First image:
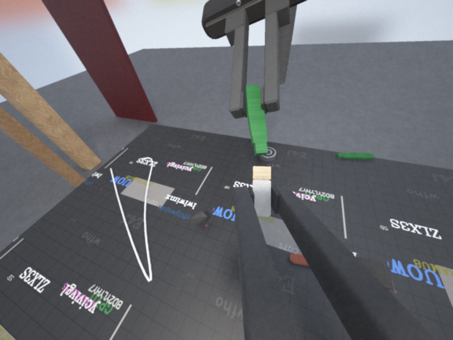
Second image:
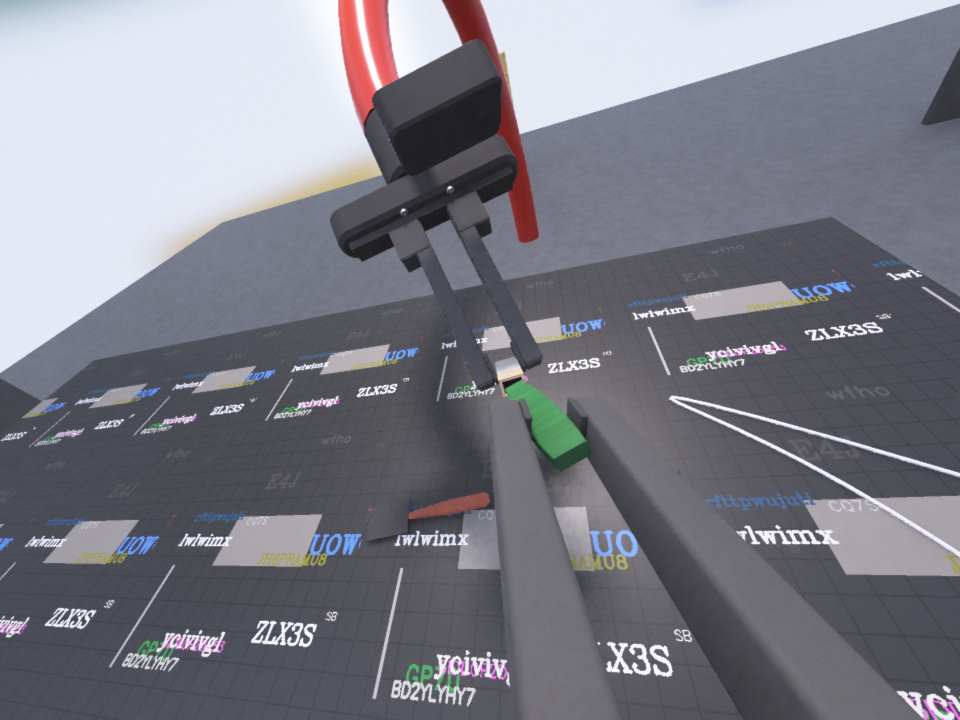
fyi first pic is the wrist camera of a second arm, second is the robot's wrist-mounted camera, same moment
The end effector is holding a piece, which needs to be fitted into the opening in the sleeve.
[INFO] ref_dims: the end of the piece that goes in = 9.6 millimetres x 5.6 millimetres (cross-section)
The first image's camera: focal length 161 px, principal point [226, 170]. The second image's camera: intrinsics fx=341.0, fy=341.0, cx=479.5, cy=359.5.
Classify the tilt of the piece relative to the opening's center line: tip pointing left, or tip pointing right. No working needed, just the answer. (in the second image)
left

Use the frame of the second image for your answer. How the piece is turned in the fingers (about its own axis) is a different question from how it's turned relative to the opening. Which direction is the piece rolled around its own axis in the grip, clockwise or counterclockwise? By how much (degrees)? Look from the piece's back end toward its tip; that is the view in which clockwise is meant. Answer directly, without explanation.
counterclockwise, 27°

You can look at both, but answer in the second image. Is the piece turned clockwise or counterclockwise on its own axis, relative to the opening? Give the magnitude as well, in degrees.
counterclockwise, 11°

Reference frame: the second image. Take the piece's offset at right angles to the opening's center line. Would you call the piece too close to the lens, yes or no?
Yes
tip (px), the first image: [261, 154]
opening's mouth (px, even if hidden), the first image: [261, 168]
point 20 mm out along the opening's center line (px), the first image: [261, 145]
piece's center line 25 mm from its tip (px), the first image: [257, 127]
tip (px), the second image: [515, 388]
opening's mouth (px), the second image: [513, 385]
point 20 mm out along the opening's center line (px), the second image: [517, 398]
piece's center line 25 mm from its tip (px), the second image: [530, 406]
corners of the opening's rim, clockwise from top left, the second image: [502, 382], [521, 376], [524, 387], [505, 393]
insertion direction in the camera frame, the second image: [-0.01, -0.25, 0.97]
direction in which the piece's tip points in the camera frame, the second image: [-0.15, -0.22, 0.96]
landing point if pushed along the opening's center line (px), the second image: [513, 381]
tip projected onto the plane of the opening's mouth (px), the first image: [261, 167]
